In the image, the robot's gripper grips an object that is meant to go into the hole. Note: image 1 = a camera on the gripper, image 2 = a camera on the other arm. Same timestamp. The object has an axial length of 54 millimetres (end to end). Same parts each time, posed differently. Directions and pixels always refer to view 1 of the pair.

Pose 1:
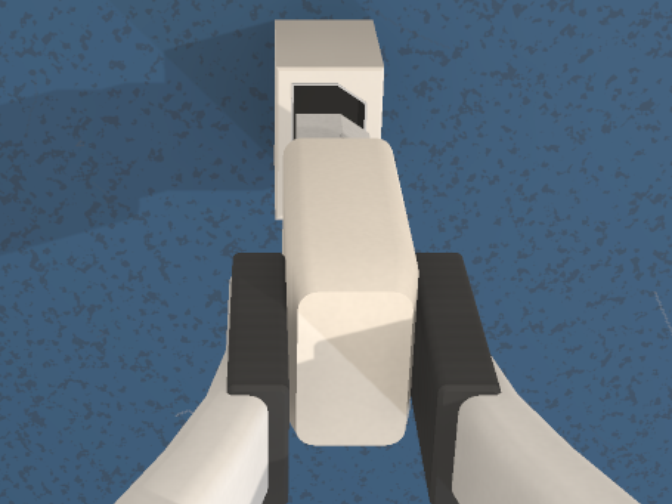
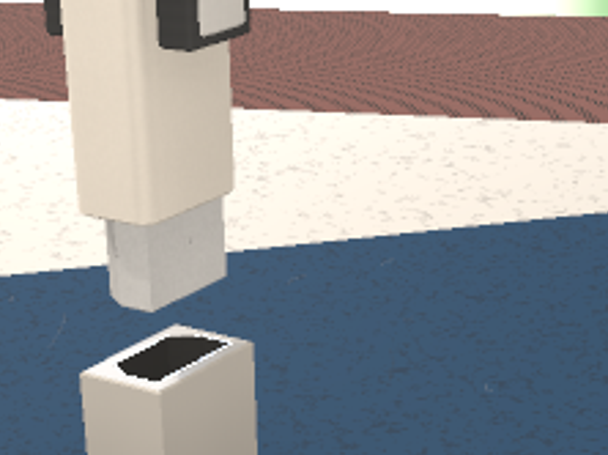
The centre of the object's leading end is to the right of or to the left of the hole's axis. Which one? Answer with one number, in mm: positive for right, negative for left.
0.0

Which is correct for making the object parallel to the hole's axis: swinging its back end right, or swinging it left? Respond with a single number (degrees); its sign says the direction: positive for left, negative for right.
0

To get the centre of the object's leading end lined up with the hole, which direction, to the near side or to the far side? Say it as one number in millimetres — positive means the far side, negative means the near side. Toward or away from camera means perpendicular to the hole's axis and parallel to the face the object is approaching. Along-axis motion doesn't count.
0.0

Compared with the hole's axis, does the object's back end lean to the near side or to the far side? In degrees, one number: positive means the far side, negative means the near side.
0

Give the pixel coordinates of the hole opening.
[328, 146]

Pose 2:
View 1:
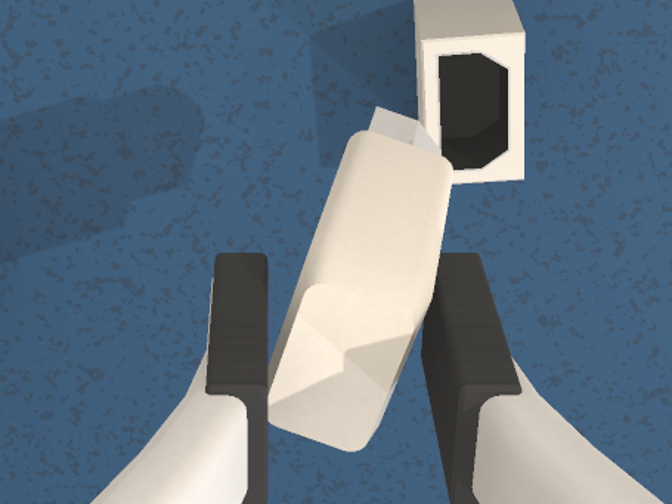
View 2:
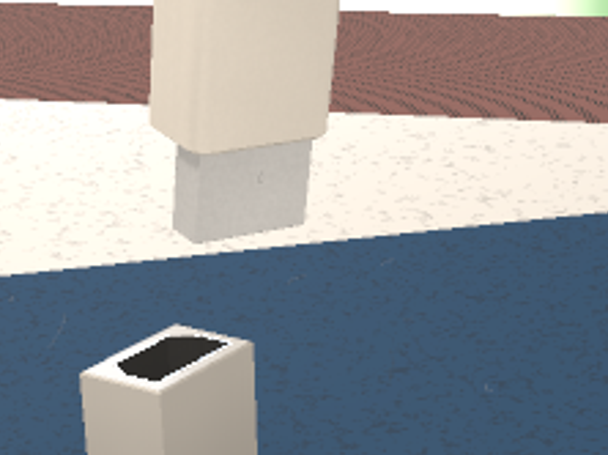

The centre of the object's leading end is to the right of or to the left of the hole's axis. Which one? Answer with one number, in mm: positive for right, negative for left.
-14.2

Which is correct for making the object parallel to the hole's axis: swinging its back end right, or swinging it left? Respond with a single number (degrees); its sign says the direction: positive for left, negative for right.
-8

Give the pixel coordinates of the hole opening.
[473, 112]

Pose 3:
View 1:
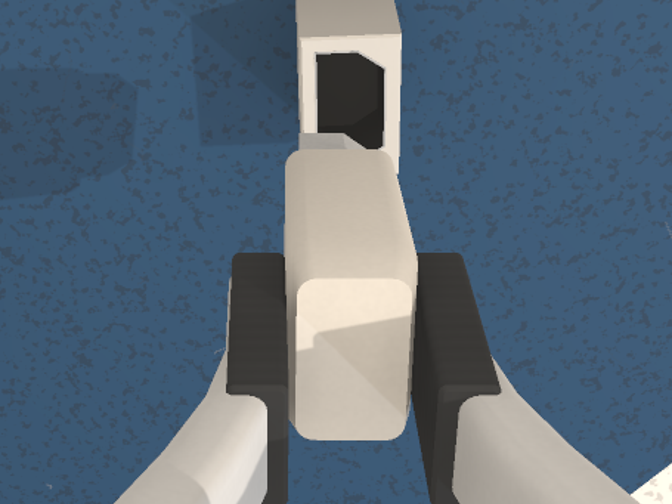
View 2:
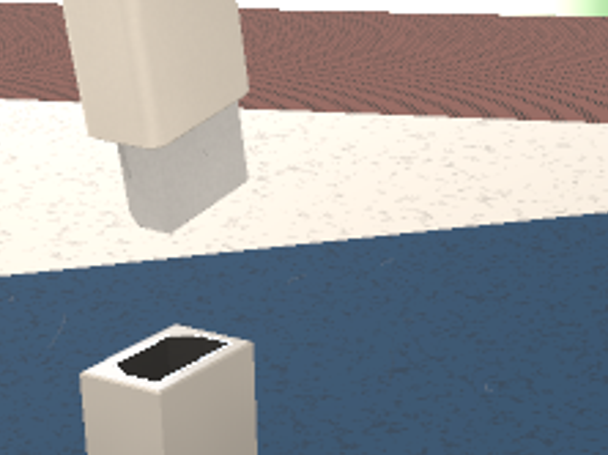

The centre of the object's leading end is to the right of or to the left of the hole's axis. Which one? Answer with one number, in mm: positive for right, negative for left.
-4.1

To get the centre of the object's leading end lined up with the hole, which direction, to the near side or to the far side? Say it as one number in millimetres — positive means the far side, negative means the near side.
-1.1

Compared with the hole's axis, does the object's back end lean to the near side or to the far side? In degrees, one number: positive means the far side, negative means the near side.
-10

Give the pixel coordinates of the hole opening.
[350, 109]

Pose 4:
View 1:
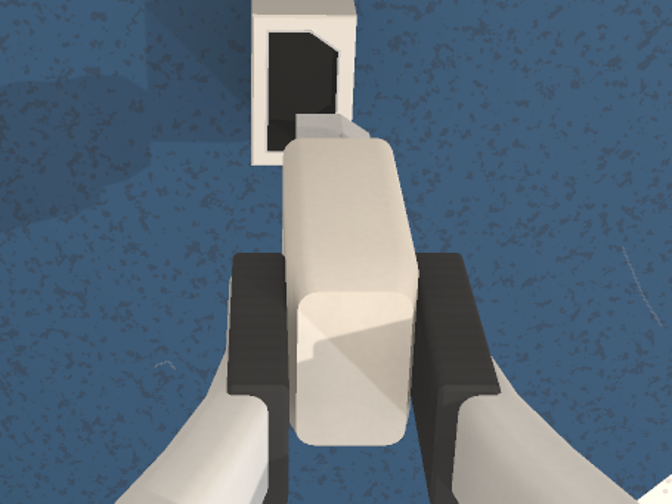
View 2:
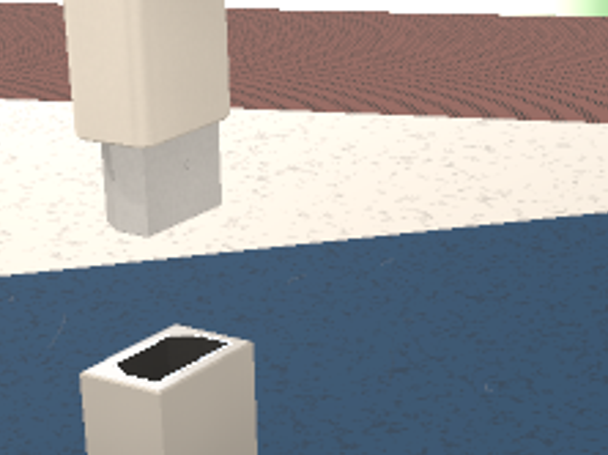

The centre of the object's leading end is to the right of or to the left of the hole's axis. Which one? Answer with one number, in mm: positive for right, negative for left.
3.3

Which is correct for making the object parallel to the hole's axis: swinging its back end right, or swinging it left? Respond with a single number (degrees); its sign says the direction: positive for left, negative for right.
0

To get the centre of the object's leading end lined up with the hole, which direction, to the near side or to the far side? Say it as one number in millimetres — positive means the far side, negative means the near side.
-5.4

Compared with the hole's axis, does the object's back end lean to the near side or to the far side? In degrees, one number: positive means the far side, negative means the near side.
0

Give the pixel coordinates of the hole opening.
[302, 93]
